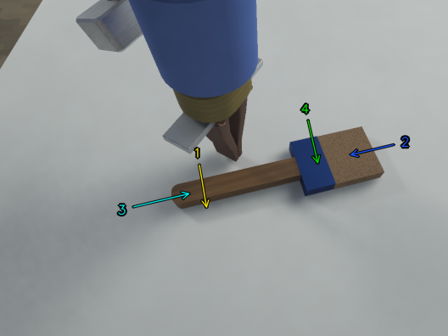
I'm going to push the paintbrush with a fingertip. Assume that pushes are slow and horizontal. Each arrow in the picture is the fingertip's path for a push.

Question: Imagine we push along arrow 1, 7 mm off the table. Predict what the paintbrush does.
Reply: It slides, and turns counterclockwise by about 15° (seen from above).
